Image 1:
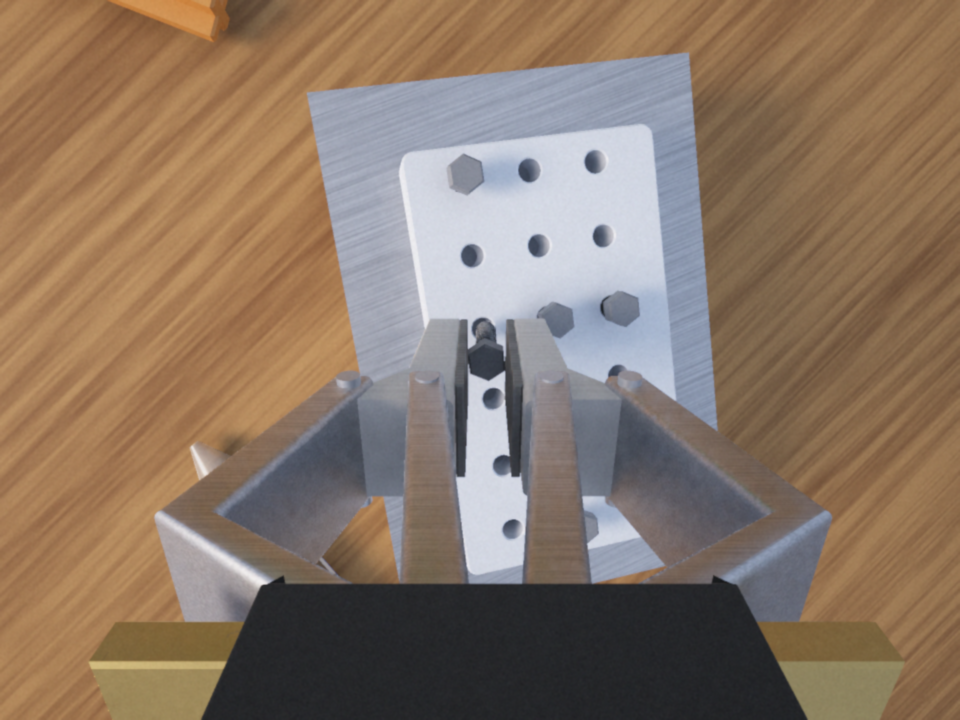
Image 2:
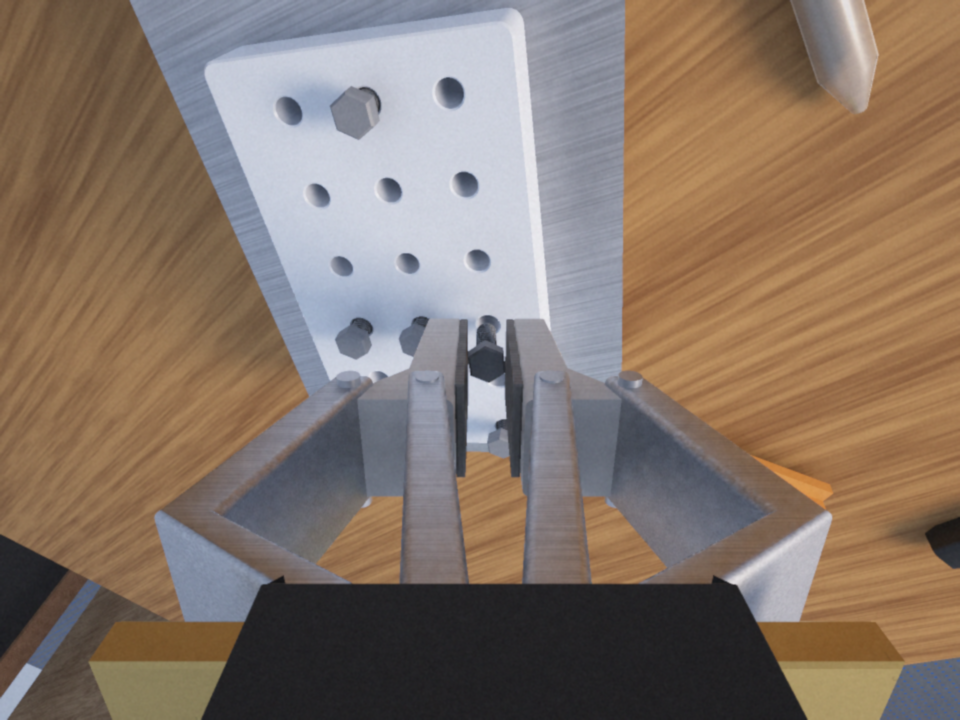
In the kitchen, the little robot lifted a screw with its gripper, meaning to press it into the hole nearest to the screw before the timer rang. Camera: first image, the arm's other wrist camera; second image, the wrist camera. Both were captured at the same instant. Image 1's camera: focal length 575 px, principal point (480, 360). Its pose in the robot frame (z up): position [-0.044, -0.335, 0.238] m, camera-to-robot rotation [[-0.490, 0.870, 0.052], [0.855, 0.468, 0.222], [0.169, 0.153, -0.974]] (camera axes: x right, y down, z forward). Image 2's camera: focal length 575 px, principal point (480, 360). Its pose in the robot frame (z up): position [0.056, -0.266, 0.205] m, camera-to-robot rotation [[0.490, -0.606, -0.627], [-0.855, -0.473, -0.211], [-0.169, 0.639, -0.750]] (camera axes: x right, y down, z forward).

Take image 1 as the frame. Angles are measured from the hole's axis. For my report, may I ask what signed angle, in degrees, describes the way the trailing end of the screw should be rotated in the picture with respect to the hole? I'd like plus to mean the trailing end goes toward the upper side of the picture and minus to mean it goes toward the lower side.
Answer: +16°
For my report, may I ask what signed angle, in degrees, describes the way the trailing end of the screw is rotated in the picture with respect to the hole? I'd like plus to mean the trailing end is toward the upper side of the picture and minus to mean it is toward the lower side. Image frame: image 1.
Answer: -16°
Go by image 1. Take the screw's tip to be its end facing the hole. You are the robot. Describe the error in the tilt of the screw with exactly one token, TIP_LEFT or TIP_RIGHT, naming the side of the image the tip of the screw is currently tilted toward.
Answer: TIP_RIGHT
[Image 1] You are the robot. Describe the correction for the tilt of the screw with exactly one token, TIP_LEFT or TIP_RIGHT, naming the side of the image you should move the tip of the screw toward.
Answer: TIP_LEFT
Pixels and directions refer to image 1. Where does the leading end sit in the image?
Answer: (485, 330)
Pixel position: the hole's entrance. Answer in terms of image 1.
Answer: (483, 328)
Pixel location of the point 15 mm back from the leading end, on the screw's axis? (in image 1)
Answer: (486, 350)
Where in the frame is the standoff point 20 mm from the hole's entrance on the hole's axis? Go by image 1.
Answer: (496, 336)
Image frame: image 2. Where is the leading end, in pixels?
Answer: (486, 331)
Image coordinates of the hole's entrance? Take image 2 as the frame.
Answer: (488, 325)
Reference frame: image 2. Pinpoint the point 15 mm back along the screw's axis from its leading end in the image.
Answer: (486, 352)
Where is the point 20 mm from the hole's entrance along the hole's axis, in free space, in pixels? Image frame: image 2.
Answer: (476, 368)
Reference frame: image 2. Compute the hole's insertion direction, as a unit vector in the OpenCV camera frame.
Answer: [0.17, -0.64, 0.75]
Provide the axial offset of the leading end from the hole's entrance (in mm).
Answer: 3.5 mm
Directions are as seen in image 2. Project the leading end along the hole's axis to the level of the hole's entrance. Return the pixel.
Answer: (487, 324)
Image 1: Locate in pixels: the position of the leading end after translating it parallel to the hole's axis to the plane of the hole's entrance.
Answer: (483, 329)
